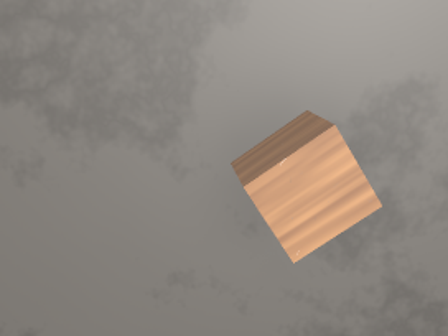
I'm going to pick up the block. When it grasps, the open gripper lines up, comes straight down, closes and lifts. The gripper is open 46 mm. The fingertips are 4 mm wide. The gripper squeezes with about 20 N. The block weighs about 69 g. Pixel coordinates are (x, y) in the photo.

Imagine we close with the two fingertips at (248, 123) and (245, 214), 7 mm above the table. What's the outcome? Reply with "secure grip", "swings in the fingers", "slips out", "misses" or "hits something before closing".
slips out
